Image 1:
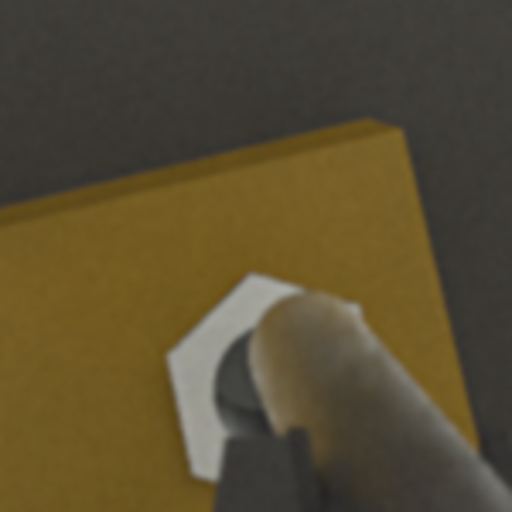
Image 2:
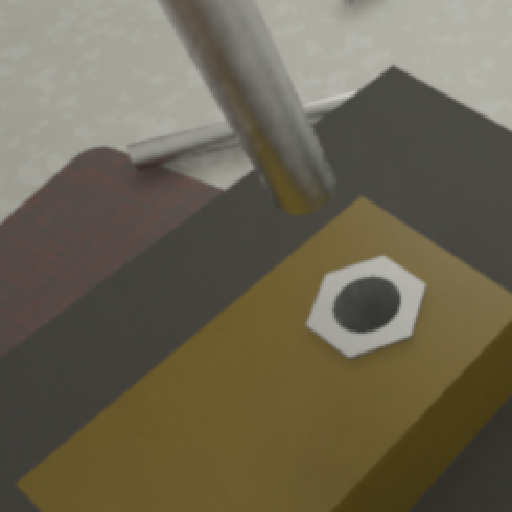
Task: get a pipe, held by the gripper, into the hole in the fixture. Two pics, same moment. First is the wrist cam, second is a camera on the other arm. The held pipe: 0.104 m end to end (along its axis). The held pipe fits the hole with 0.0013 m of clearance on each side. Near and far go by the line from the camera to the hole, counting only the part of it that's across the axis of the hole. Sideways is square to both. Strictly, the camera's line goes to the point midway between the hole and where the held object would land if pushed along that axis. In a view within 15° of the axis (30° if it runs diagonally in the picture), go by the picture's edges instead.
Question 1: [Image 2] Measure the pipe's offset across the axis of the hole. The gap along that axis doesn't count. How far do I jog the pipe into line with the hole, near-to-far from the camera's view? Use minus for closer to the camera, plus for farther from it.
-8.5 mm
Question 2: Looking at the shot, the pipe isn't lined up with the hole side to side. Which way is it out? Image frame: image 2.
Left
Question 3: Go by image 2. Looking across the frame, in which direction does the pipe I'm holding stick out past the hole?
To the left.
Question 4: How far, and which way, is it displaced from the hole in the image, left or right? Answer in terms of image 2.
0.8 mm left
